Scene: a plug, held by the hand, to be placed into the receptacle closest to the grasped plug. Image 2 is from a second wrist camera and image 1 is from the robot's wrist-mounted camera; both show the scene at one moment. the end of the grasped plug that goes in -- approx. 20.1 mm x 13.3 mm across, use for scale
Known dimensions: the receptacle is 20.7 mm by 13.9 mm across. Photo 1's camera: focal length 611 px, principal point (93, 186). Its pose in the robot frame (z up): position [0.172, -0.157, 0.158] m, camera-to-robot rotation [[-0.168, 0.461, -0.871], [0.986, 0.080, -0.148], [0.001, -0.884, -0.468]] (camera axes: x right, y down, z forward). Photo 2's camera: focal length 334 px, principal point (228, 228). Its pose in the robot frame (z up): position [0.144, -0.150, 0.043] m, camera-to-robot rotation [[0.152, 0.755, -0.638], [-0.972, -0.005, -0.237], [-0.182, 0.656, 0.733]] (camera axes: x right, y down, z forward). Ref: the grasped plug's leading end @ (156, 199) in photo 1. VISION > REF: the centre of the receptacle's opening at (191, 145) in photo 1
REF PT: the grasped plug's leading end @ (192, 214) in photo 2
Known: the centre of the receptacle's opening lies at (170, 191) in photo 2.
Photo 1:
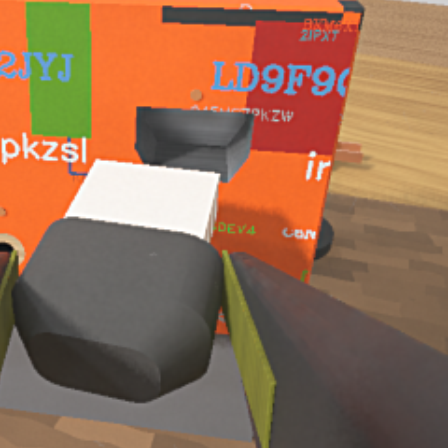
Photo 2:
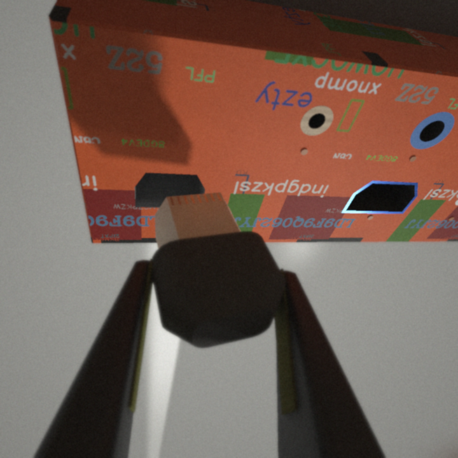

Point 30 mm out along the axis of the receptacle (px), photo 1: (185, 233)
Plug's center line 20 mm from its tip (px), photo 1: (126, 280)
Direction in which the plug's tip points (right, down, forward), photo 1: [0.30, -0.56, 0.77]
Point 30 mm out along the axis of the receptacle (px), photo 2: (175, 276)
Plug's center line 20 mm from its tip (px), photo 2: (212, 269)
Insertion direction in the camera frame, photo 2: [-0.15, -0.75, 0.64]
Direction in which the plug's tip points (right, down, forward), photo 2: [-0.30, -0.65, 0.69]
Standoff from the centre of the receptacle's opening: 13.2 mm
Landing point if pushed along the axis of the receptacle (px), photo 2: (188, 181)
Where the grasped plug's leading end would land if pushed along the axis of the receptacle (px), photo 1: (162, 165)

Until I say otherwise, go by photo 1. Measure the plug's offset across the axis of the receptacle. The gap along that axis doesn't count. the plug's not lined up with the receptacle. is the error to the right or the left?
to the left

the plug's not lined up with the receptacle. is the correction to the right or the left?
to the right

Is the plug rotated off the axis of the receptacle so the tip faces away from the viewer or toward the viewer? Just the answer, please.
Toward

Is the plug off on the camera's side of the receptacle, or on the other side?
the other side

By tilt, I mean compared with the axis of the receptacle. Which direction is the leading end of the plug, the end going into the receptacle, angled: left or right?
right

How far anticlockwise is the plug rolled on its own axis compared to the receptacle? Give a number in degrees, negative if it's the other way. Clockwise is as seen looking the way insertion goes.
2

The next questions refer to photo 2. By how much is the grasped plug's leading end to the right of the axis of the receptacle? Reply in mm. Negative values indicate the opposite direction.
5.6

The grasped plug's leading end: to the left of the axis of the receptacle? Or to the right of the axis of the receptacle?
Right

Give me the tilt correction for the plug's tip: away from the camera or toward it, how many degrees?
Toward the camera, 7°
